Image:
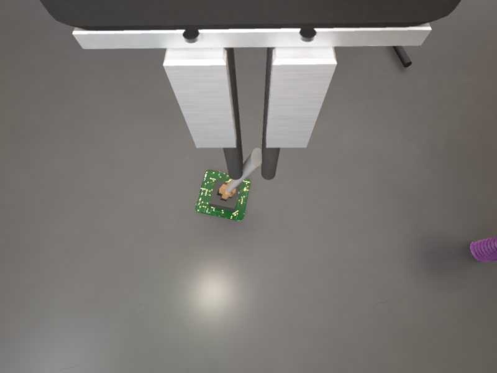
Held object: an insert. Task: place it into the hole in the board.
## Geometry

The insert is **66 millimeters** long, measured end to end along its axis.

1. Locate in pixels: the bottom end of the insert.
(225, 192)
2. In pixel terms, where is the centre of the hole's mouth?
(224, 193)
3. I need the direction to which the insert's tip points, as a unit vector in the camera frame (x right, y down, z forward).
[-0.39, 0.39, 0.83]
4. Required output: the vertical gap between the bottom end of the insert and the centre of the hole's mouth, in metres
0.002 m
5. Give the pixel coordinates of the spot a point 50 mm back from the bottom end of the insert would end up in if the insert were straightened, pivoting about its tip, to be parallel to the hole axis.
(228, 166)
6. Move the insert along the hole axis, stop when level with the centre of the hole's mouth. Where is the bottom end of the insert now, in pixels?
(225, 193)
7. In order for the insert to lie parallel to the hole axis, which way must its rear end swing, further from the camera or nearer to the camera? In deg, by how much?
nearer, 2°
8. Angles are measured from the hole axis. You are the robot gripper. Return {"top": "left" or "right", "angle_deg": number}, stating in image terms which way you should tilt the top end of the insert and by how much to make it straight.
{"top": "left", "angle_deg": 15}
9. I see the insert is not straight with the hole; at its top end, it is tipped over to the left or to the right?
It is tipped to the right.
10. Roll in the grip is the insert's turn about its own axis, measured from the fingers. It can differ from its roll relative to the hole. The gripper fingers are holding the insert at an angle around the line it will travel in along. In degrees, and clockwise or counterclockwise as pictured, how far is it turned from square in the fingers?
11 degrees, clockwise
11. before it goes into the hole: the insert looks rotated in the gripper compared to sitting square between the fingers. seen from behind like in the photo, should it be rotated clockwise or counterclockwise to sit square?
counterclockwise
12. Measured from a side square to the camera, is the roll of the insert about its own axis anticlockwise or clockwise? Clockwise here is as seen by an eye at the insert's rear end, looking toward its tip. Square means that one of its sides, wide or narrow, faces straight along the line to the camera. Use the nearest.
anticlockwise
